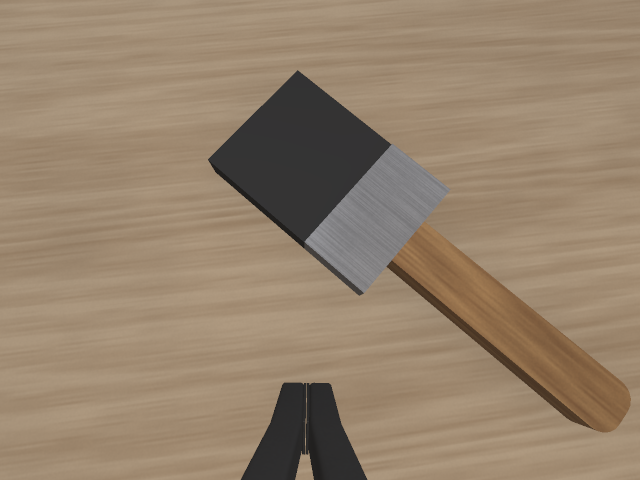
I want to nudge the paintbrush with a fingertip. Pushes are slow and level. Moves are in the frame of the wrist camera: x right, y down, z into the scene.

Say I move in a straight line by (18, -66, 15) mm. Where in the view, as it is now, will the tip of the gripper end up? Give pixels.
(357, 201)

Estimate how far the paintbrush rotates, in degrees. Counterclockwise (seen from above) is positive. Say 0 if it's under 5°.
-19
